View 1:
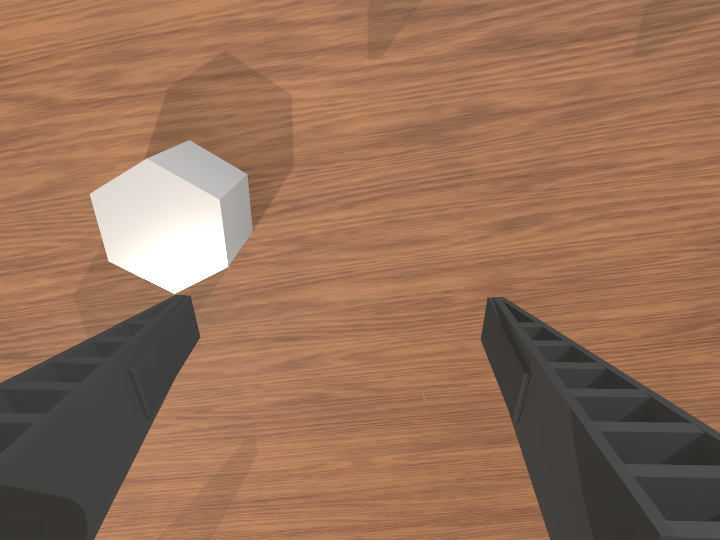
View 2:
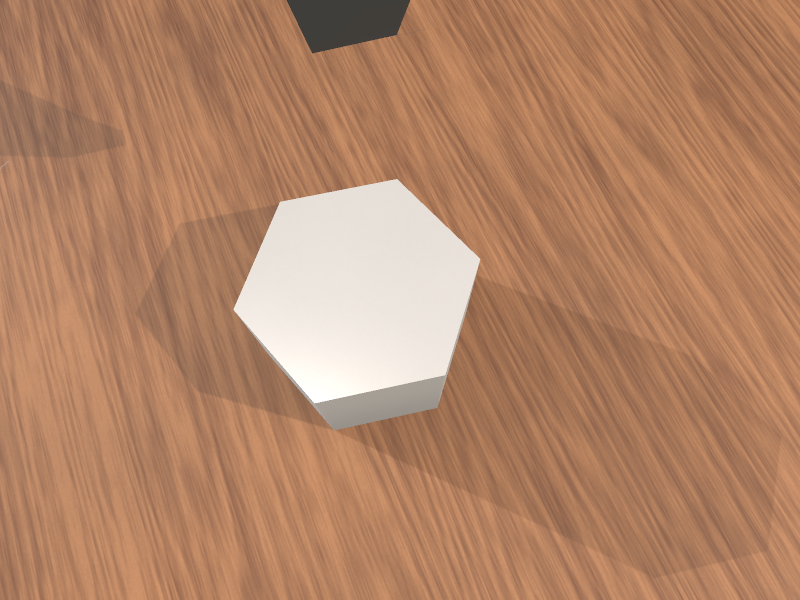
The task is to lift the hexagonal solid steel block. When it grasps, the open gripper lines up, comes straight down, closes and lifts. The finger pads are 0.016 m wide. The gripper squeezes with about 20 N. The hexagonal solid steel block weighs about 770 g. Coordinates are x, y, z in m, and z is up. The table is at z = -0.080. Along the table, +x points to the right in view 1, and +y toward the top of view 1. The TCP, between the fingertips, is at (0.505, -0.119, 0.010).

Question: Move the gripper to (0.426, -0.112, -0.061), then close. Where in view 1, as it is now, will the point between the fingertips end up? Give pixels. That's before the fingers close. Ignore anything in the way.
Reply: (181, 217)

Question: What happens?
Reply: It's held firmly, and lifts cleanly.

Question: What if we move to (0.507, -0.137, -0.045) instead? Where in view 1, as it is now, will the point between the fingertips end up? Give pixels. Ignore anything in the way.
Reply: (353, 283)

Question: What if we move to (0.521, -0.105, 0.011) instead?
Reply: (392, 283)

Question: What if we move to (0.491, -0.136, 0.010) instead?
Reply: (300, 359)

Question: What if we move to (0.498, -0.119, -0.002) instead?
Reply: (322, 297)

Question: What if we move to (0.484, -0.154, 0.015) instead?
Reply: (282, 410)

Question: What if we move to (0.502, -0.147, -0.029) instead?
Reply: (340, 320)

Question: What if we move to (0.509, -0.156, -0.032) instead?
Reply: (356, 333)
